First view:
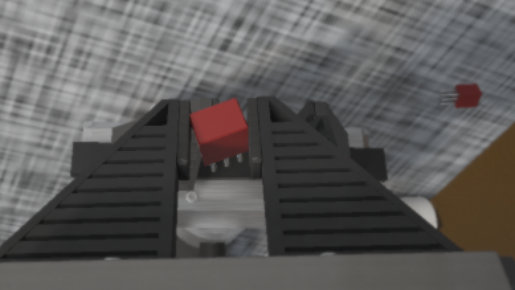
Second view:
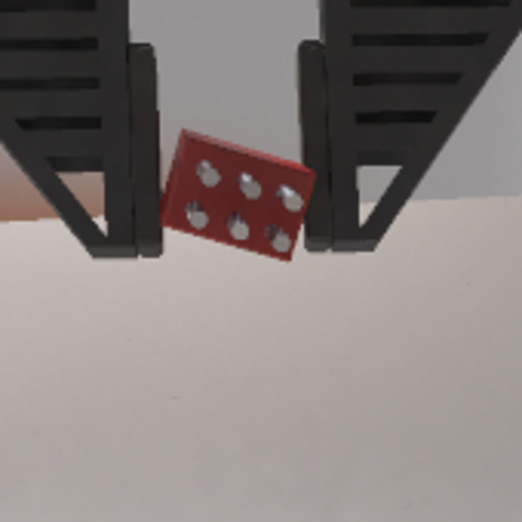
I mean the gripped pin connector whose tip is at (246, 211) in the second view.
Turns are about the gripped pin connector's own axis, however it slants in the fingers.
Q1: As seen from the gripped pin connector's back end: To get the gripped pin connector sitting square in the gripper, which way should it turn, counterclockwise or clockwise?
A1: clockwise
